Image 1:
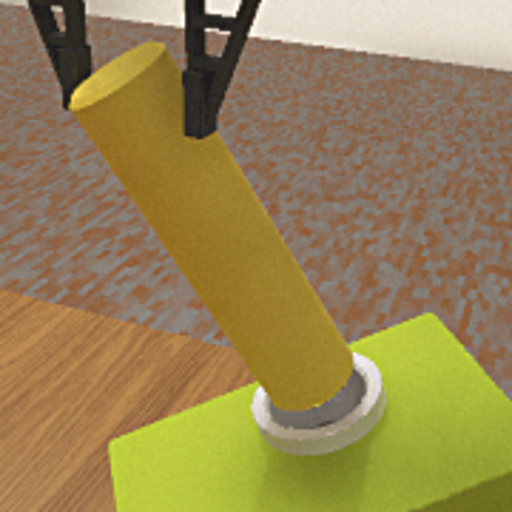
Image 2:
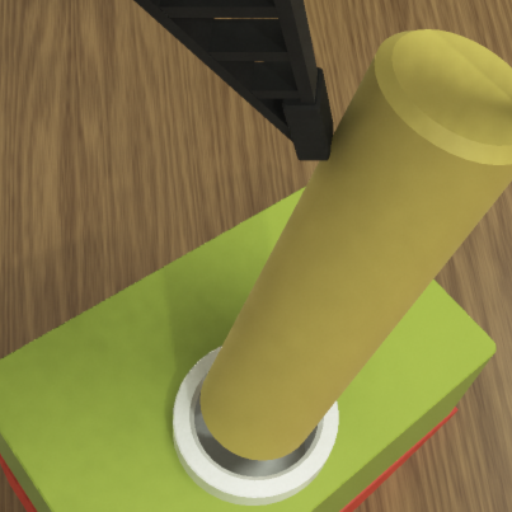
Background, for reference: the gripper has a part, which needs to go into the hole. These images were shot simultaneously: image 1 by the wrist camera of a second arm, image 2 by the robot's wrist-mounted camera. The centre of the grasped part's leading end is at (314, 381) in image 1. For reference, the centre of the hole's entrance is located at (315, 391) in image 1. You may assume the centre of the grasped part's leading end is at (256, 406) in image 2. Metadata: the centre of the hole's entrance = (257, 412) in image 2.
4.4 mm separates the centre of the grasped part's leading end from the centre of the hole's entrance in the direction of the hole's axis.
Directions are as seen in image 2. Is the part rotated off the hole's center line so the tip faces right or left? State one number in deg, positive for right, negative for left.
-10
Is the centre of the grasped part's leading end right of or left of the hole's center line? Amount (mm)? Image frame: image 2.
Left, 0.8 mm
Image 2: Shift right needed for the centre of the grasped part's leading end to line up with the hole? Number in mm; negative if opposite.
0.8
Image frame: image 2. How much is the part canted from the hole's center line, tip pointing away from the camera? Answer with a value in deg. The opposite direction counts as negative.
-6
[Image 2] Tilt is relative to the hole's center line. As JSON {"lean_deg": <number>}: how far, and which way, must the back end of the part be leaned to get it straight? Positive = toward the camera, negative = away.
{"lean_deg": 6}
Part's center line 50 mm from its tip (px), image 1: (234, 258)
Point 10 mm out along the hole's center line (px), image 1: (306, 367)
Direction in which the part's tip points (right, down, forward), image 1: [0.51, 0.74, 0.43]
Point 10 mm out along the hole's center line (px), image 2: (261, 397)
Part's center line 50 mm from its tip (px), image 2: (325, 300)
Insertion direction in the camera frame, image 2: [-0.22, 0.60, 0.77]
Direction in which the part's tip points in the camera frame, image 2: [-0.39, 0.62, 0.67]
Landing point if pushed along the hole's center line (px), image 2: (254, 413)
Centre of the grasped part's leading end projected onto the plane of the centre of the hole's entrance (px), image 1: (317, 391)
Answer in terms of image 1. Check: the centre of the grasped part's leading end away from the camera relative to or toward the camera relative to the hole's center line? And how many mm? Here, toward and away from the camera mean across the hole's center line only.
Toward, 0.3 mm
